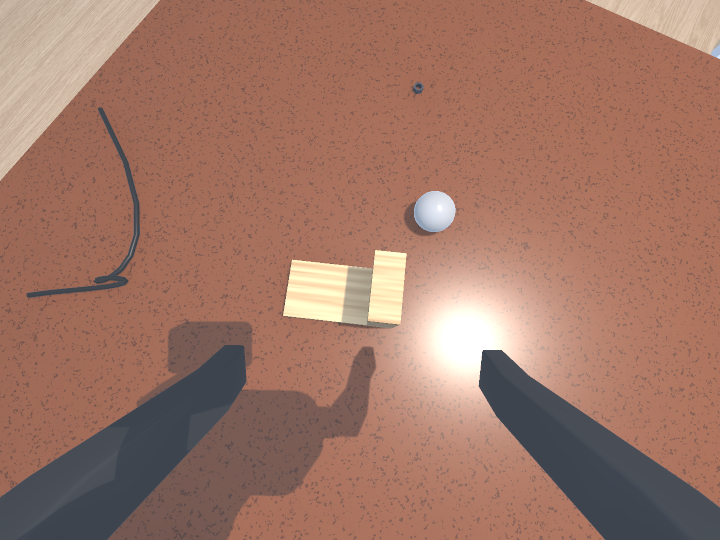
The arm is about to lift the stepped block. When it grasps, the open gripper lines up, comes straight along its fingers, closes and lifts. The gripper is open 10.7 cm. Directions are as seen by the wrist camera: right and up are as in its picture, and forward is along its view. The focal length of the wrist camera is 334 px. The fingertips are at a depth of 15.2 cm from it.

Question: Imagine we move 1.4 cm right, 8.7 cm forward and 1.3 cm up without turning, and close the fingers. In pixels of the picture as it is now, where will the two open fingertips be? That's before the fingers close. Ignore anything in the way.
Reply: [306, 312] and [456, 314]

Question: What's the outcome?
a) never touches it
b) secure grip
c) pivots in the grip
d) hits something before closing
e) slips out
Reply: b

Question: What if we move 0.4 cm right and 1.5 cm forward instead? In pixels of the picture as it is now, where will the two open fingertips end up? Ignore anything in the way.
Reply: [264, 355] and [478, 360]

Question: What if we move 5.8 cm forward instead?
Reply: [276, 338] and [447, 341]
